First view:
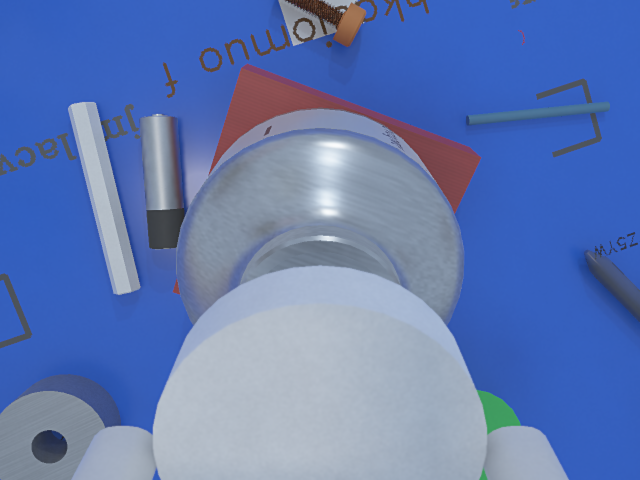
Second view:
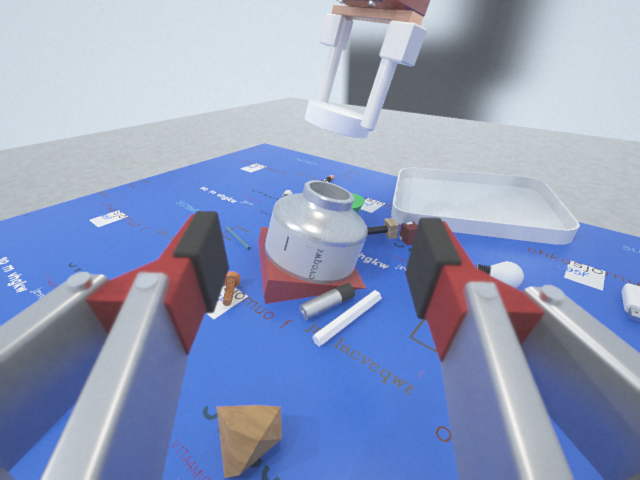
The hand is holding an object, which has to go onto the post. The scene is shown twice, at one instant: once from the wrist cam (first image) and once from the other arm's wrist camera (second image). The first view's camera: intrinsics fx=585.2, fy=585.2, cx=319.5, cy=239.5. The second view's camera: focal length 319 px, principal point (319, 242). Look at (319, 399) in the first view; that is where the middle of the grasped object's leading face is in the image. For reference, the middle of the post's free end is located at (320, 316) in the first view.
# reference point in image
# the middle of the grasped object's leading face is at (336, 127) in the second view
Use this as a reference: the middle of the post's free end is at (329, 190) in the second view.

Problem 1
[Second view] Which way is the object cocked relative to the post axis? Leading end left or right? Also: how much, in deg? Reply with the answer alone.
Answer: 0 deg

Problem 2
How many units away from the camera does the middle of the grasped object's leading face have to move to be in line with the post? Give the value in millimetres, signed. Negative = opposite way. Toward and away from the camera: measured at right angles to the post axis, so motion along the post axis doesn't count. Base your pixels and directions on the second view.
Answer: 8.6

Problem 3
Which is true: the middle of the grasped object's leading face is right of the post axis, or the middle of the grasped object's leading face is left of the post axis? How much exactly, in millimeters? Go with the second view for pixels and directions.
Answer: left, 10.4 mm

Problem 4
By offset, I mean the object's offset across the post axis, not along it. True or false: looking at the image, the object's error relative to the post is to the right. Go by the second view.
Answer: False
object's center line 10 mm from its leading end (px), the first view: (319, 436)
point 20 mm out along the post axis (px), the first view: (320, 356)
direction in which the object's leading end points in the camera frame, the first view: [0.00, -0.36, 0.93]
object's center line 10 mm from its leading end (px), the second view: (339, 114)
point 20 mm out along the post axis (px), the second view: (336, 169)
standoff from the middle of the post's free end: 55.1 mm
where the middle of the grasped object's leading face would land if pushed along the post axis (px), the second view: (318, 190)
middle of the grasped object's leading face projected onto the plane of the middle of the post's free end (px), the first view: (319, 272)
